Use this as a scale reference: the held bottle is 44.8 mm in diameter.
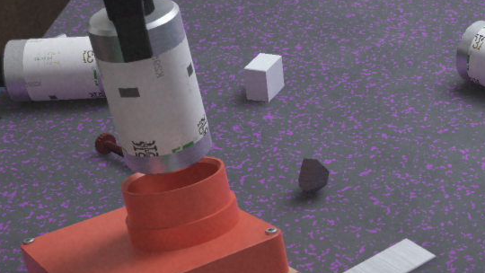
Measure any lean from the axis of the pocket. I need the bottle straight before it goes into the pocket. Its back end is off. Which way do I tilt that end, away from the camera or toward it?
Away from the camera.
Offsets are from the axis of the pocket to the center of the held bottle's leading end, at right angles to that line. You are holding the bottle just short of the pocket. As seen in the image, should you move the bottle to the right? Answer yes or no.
No
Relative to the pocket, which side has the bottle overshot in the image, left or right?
Right
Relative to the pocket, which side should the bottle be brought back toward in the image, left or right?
Left
